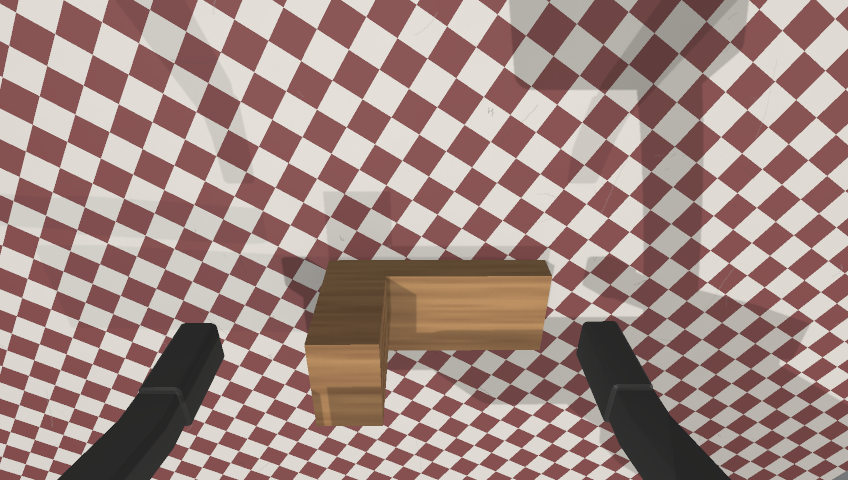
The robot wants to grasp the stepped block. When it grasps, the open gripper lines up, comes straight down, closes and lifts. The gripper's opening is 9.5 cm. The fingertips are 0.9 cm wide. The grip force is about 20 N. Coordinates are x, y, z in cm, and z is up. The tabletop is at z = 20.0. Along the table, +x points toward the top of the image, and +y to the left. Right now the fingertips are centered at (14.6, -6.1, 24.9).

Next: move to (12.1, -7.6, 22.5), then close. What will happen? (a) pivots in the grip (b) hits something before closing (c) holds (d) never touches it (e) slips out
c
